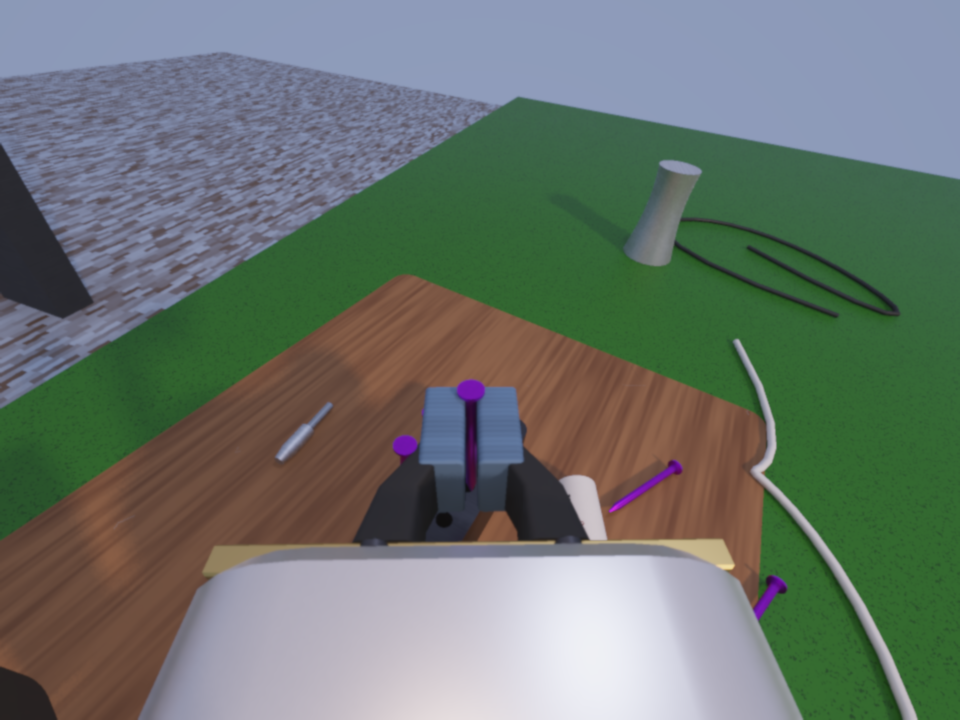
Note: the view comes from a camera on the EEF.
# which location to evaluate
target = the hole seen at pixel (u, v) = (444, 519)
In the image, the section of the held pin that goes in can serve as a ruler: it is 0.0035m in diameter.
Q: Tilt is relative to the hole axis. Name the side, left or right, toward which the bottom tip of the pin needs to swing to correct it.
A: left
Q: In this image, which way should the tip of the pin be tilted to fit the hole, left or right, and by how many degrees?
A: Left, 5 degrees
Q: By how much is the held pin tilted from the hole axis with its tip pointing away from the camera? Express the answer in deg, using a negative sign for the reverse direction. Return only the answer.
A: -1
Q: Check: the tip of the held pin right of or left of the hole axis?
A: right
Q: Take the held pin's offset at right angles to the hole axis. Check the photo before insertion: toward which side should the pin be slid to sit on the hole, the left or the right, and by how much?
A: The left, 8 mm
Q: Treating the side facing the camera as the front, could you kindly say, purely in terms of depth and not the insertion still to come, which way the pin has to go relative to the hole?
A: Toward the front
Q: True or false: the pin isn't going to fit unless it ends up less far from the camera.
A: True
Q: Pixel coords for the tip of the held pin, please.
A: (471, 490)
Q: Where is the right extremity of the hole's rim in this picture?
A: (452, 520)
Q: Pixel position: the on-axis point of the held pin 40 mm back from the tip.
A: (471, 408)
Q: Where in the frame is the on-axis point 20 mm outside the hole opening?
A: (446, 488)
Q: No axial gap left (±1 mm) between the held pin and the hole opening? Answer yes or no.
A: no
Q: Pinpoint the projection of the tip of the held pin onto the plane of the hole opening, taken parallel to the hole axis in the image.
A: (467, 512)
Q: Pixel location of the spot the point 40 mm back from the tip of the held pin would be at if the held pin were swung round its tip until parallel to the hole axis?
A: (483, 412)
